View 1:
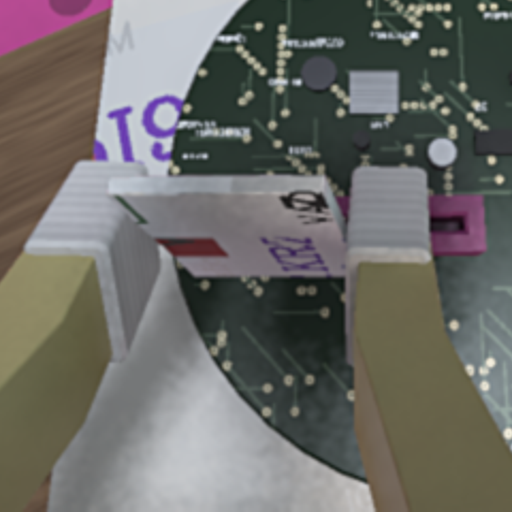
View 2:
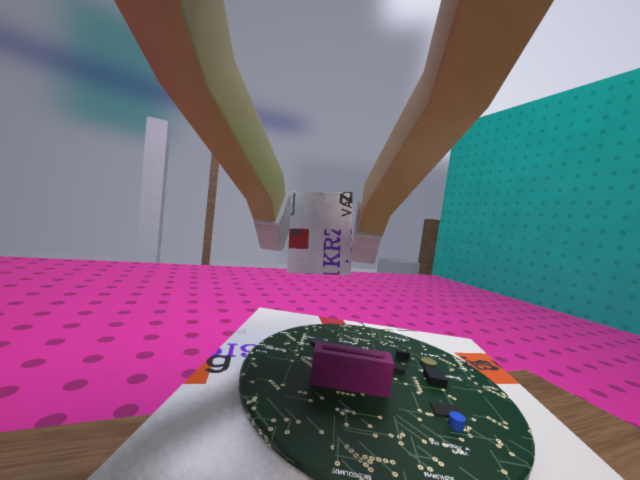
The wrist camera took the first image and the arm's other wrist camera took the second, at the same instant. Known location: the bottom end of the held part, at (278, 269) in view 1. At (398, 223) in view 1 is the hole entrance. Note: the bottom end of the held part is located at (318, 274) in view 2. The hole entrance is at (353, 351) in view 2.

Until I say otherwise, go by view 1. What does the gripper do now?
Tilt the held part's tail end 6° right and 13° down in the image, pivoting on its lower end. Shift the held part 17.3 mm right and 9.4 mm up in the image. Then guide it straight in.

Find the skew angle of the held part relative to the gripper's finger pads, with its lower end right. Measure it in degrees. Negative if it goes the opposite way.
6
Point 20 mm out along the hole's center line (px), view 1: (399, 210)
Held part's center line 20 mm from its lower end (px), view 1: (242, 221)
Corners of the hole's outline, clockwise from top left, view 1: (331, 216), (464, 215), (465, 230), (331, 232)
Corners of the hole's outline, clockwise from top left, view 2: (323, 345), (382, 355), (383, 358), (323, 348)
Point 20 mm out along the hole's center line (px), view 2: (359, 304)
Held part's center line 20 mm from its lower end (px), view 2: (320, 222)
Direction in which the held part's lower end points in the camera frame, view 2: [-0.04, 0.99, -0.16]
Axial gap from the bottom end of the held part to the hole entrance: 31.9 mm
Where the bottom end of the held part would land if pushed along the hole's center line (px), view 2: (308, 355)
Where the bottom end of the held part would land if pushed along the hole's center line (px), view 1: (302, 277)

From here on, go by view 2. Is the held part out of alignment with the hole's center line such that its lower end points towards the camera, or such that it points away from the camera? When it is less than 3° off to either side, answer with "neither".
Towards

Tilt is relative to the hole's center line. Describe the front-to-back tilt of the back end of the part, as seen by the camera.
Leaning away from the camera
